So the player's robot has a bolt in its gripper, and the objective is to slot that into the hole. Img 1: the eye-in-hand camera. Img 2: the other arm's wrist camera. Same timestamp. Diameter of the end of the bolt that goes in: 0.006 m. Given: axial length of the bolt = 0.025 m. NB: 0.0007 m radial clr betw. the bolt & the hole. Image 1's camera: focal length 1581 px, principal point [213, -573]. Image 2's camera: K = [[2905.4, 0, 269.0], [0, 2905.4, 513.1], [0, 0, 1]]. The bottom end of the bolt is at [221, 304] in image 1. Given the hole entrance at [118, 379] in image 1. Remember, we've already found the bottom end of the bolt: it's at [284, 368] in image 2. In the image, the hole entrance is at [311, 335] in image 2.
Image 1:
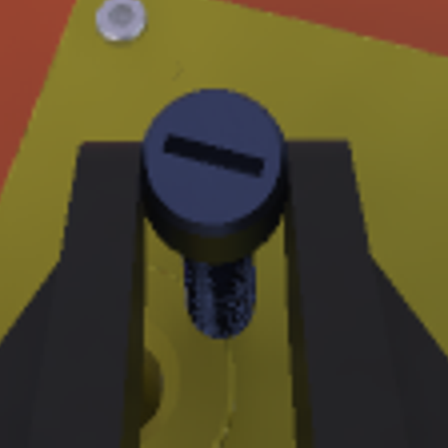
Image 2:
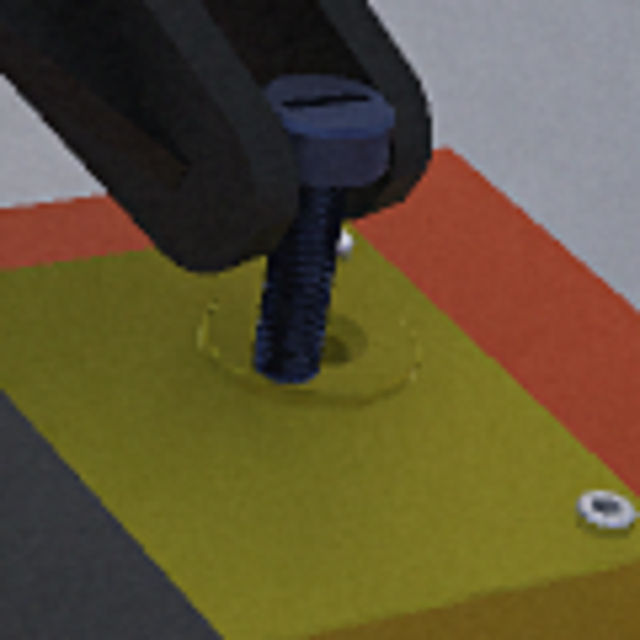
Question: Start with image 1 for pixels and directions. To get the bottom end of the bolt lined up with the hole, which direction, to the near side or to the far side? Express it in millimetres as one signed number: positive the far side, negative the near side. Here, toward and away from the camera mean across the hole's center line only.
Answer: -4.1
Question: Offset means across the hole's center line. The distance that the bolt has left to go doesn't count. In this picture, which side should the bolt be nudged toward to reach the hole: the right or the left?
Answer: It should be nudged toward the left.
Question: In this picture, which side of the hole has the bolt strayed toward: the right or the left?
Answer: It has strayed toward the right.
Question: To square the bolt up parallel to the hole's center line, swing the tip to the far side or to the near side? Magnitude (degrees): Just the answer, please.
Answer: 0°
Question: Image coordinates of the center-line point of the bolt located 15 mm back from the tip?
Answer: [216, 220]
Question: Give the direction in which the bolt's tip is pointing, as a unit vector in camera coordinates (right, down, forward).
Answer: [0.03, 0.78, 0.62]
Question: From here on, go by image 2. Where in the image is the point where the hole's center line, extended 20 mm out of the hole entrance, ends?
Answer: [342, 133]
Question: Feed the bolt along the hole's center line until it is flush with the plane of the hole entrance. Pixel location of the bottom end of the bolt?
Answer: [281, 389]
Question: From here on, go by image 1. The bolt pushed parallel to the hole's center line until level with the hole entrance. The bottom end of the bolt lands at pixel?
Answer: [221, 315]
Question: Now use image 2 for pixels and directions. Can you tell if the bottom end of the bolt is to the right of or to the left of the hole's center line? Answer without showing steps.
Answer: Left
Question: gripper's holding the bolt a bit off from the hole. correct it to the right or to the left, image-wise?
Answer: to the right
